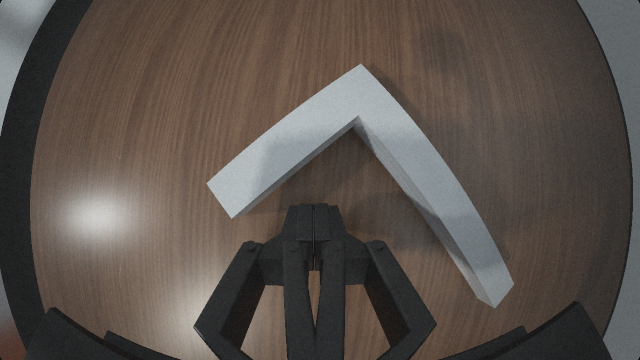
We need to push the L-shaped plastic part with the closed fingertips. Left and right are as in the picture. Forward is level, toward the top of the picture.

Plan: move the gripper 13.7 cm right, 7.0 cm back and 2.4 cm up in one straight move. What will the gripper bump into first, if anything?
Nothing

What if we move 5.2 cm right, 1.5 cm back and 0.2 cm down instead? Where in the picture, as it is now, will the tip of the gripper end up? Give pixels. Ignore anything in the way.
[414, 244]

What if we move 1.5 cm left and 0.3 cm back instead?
[282, 226]

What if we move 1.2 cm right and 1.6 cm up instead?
[344, 223]
